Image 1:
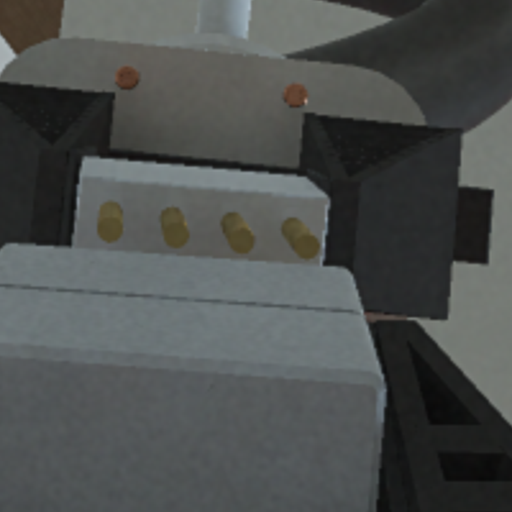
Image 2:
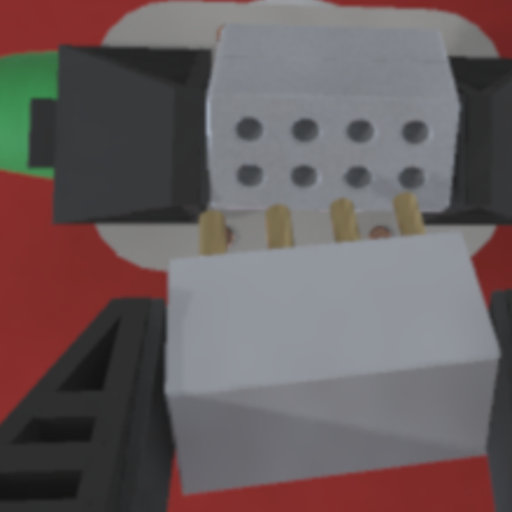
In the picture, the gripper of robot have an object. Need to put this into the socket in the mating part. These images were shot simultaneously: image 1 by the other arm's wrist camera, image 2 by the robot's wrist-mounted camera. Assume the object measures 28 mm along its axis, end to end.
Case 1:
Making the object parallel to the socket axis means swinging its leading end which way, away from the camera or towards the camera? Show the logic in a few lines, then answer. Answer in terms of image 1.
Leading end at (206, 271)
20 mm back along its center line: (193, 235)
If it were straight, that would be at (210, 219)
The difference has a component of 17.1 px away from the camera
At about 6.91 px/mm, that's 17.1 / 6.91 = 2.5 mm
Its rear end leans asin(2.5 / 20) = 7° that way, so its leading end points towards the camera
=> away
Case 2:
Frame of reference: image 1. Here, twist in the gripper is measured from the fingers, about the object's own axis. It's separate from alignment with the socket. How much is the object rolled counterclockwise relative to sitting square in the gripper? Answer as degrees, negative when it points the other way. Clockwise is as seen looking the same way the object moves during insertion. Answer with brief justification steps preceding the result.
Across its leading end, its midline runs from (97, 261) to (313, 280)
Square in the fingers, that would run from (97, 261) to (313, 280)
So it's rolled about 0°
=> 0
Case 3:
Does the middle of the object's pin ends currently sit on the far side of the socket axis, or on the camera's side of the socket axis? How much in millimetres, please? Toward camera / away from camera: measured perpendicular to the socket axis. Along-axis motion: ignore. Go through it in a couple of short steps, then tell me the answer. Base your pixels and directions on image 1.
Image 1: leading end at (206, 271), socket at (170, 348)
Image 2: leading end at (310, 233), socket at (332, 156)
Let g be the gap along the axis, d the offset away from image 1's camera, and s the offset to the right in image 1
s ≈ 3.0 mm
In image 1 it looks 9.4 mm out along the axis: 0.42 g - 0.91 d + 0.03 s = 9.4
In image 2 it looks 9.7 mm out along the axis: 0.55 g + 0.84 d + 0.01 s = 9.7
Solving: g = 19.5 mm, d = -1.2 mm
=> camera's side, 1.2 mm
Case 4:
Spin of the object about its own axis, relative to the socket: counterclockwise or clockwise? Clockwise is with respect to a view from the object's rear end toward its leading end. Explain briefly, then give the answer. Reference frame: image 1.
Across its leading end, its midline runs from (97, 261) to (313, 280)
Matched to the socket, that would run from (96, 266) to (313, 275)
So it's rolled about 3° counterclockwise
=> counterclockwise
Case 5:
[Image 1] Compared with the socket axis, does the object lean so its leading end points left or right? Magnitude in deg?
right, 6 degrees
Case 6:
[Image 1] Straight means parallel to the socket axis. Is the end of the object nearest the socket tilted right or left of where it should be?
right
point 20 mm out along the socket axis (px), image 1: (180, 276)
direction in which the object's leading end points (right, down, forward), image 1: [0.06, 0.01, -1.00]
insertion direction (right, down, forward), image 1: [-0.06, 0.12, -0.99]
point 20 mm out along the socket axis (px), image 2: (334, 242)
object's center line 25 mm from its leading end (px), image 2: (334, 401)
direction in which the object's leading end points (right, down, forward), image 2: [-0.15, -0.56, 0.81]
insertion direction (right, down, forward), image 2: [-0.05, -0.46, 0.89]
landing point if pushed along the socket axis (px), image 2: (311, 149)
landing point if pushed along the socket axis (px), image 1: (200, 340)
